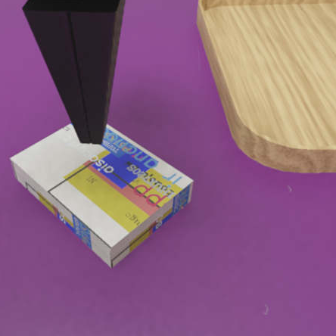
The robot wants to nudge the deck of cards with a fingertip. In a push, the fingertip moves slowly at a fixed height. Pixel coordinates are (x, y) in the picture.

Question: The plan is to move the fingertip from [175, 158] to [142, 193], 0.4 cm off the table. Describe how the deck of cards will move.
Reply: It slides, and turns clockwise by about 25° (seen from above).
